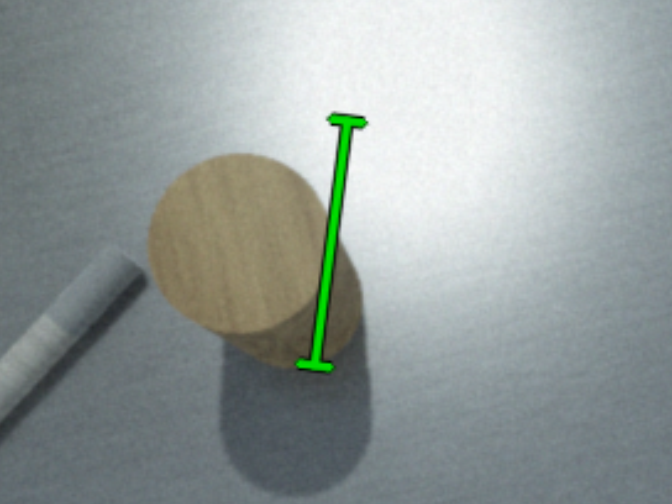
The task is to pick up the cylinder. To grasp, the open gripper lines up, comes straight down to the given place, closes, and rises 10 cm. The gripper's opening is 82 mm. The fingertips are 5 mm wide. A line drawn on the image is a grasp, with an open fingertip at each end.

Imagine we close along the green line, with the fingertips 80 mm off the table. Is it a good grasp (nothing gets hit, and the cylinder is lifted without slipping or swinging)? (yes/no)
no
